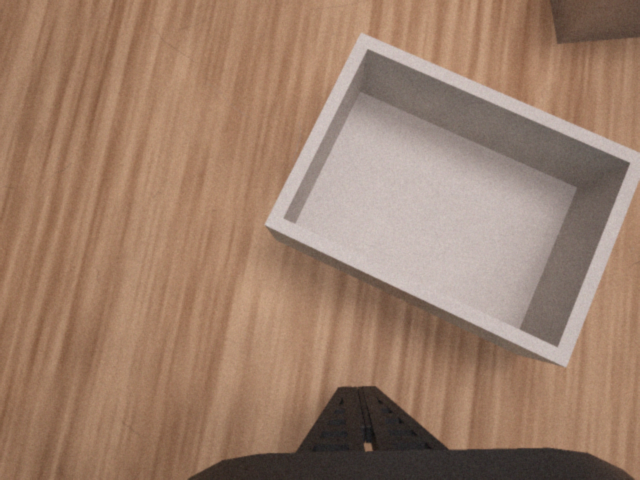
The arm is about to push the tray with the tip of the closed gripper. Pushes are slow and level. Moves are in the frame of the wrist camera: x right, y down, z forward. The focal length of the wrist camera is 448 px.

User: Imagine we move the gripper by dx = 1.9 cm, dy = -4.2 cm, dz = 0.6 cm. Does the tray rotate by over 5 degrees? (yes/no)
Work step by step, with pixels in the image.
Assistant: The push goes from (357, 393) to (410, 263).
In the image, it goes mostly up.
The center of mass is at (440, 205). Projected to the push's height, it's at (436, 208).
The push's line passes through the center of mass.
Pushing up, through the center of mass, slides it with almost no turn.
Answer: no
